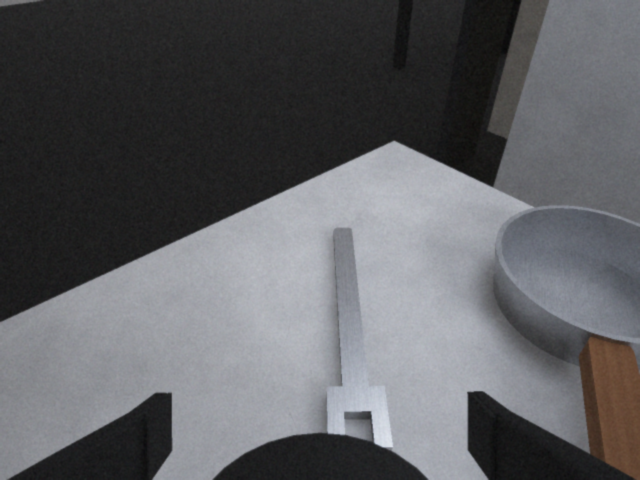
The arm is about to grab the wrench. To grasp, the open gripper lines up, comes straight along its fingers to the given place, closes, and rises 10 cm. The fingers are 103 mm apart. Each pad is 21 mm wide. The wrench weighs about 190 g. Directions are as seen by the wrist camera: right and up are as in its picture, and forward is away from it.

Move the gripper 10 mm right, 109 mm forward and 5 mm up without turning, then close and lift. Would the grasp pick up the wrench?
Yes

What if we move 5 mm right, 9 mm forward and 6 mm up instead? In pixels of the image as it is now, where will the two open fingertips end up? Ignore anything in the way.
[194, 395] and [471, 394]

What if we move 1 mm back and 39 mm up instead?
[171, 311] and [468, 310]
